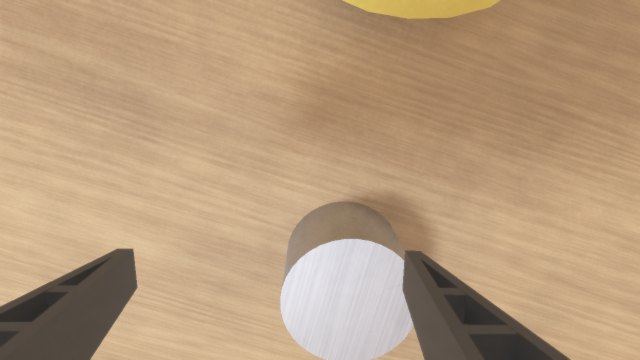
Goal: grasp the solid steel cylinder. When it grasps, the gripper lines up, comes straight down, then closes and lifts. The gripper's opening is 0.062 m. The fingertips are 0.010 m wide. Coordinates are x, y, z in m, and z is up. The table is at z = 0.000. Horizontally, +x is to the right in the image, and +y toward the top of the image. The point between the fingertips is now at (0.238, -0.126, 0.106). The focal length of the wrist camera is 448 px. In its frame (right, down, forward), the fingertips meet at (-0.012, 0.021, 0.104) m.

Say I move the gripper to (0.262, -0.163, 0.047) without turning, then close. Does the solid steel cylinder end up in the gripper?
No

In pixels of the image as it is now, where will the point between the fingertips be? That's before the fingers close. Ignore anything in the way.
(350, 286)

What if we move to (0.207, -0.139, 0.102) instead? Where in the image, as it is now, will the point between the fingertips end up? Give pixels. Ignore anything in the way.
(146, 309)

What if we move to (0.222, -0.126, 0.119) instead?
(182, 300)

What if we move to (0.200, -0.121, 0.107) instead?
(99, 254)
